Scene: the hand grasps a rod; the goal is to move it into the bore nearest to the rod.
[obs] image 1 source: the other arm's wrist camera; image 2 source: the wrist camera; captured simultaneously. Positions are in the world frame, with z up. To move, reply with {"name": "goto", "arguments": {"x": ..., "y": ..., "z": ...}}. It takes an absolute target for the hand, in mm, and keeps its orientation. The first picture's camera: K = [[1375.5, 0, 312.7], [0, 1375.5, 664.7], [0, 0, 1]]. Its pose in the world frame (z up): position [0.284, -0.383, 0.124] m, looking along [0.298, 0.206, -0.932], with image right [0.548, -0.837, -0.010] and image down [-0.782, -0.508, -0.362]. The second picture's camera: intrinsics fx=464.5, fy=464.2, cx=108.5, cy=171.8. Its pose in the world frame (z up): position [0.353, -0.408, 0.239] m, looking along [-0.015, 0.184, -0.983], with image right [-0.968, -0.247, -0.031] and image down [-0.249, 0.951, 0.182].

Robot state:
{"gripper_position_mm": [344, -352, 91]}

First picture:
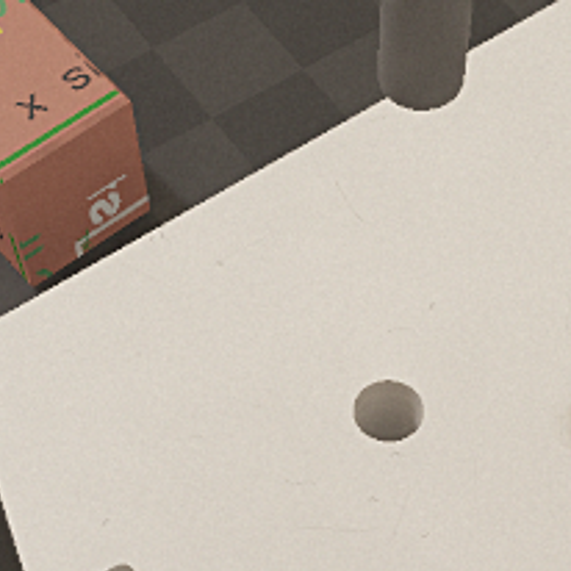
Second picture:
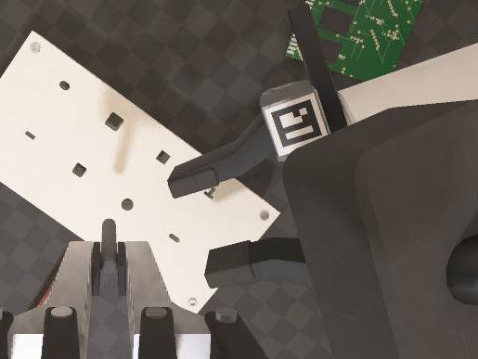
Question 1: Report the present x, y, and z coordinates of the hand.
[344, -352, 91]
